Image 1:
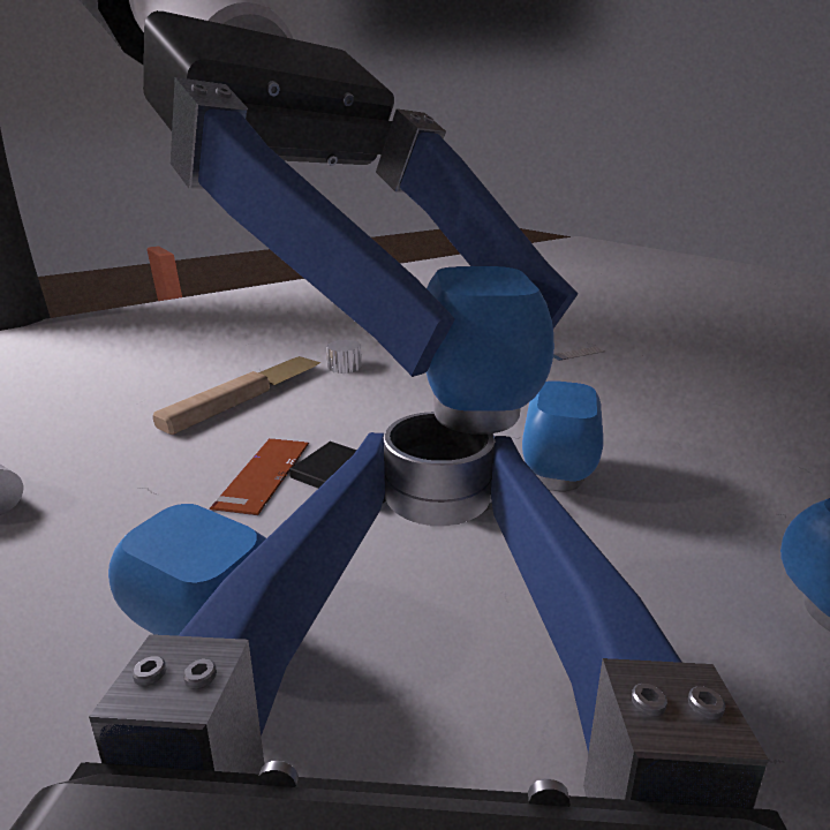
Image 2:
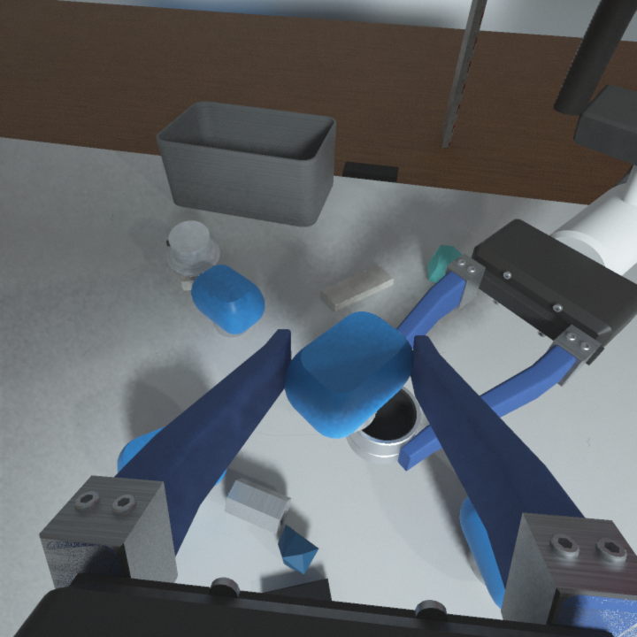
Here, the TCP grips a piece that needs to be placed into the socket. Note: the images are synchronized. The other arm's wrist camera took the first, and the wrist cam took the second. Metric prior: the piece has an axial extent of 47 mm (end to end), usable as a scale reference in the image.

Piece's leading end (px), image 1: (476, 415)
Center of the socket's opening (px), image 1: (439, 435)
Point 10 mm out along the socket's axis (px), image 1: (439, 408)
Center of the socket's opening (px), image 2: (383, 409)
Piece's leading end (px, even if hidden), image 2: (346, 406)
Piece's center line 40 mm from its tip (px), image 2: (351, 359)
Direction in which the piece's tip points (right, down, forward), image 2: [0.00, 0.66, 0.75]
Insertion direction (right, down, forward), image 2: [0.00, 0.66, 0.75]
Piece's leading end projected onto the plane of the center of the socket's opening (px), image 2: (346, 407)
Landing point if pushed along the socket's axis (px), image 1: (476, 417)
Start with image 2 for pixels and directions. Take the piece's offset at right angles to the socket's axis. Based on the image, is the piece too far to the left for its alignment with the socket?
Yes
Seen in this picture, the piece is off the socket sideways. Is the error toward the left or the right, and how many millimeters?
Toward the left, 18.6 mm
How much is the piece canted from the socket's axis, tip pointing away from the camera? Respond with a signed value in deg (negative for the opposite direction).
0
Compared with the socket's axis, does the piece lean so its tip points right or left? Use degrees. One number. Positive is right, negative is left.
0
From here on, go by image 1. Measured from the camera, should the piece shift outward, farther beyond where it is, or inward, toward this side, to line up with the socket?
Inward
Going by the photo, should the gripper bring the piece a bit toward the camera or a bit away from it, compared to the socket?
A bit toward the camera, 14.2 mm.
